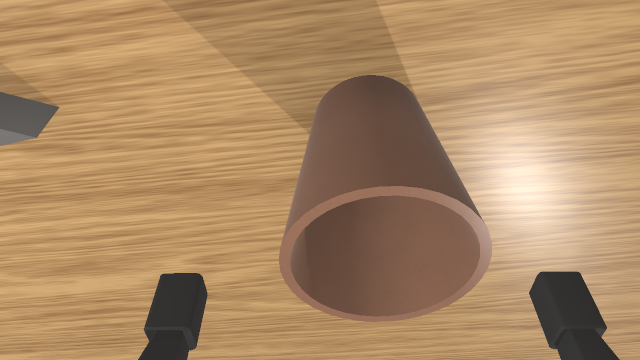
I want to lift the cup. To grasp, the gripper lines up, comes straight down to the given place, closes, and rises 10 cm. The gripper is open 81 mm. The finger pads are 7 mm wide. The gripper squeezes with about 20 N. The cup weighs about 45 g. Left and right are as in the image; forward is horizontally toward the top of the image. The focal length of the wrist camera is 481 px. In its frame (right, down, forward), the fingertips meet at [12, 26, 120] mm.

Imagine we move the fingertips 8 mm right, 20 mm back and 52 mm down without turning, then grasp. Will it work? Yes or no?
Yes

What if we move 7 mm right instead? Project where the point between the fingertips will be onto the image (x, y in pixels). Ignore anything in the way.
[397, 283]
